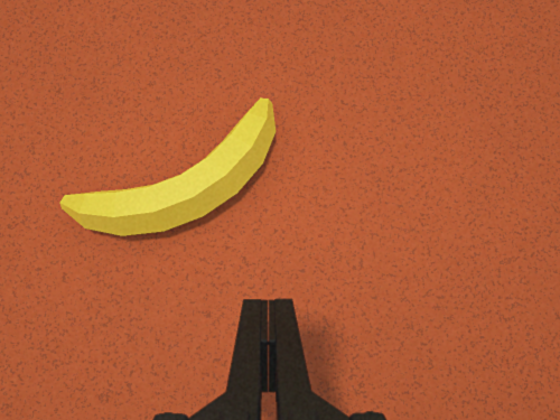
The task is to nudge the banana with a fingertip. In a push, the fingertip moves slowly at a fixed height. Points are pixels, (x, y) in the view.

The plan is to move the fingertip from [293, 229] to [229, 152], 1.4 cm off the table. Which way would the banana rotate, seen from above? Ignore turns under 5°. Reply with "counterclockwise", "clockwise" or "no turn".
counterclockwise
